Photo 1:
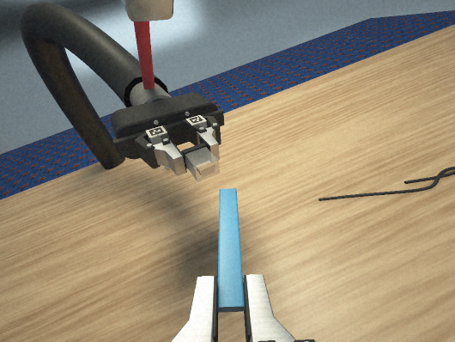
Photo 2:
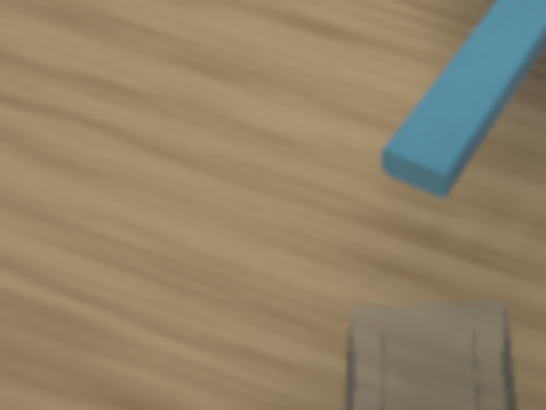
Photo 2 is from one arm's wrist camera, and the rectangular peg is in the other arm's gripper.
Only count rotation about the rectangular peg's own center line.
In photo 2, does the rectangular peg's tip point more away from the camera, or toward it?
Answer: toward

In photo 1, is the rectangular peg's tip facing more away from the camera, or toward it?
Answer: away

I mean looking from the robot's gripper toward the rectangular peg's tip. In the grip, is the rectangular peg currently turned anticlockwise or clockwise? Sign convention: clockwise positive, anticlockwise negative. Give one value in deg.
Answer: 0
